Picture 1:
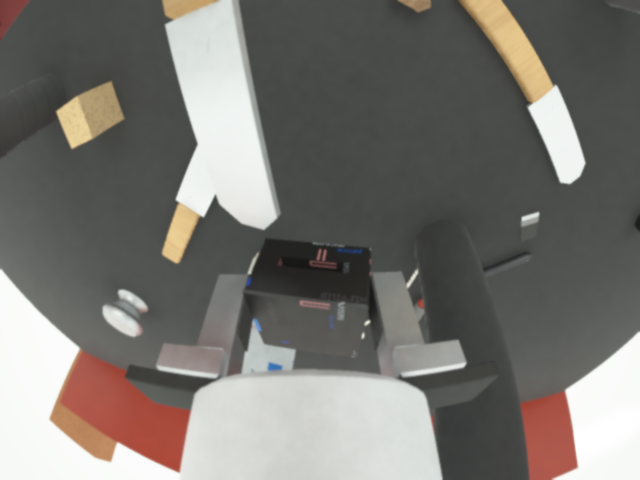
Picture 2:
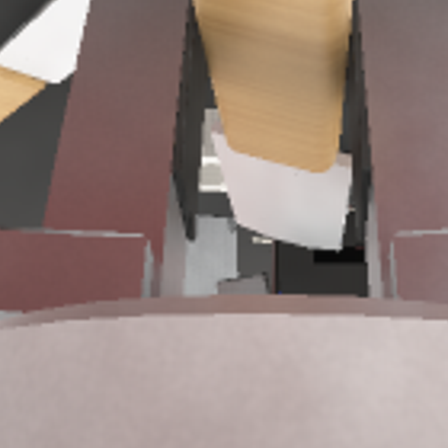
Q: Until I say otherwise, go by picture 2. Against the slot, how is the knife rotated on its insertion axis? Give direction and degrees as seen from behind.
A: Clockwise 16°

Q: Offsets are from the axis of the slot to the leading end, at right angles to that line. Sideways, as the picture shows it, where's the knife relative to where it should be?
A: Too far left

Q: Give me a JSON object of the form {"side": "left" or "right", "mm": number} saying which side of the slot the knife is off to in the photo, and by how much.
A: {"side": "left", "mm": 20.5}

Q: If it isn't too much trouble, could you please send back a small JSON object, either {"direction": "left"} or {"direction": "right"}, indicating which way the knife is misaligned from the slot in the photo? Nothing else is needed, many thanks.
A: {"direction": "left"}

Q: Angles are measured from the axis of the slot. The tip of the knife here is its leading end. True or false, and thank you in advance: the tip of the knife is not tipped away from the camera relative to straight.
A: False

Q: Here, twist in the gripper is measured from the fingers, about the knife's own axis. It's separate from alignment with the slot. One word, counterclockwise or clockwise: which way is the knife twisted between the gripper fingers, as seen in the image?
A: clockwise

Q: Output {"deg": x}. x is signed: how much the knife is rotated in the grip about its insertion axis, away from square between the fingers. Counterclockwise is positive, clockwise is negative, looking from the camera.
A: {"deg": -16}

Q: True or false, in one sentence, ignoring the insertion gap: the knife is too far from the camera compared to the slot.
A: False, it is not too far from the camera.

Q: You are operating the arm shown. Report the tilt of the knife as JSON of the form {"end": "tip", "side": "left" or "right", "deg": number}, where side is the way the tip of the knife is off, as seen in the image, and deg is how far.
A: {"end": "tip", "side": "right", "deg": 3}

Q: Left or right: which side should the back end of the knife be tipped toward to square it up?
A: Right
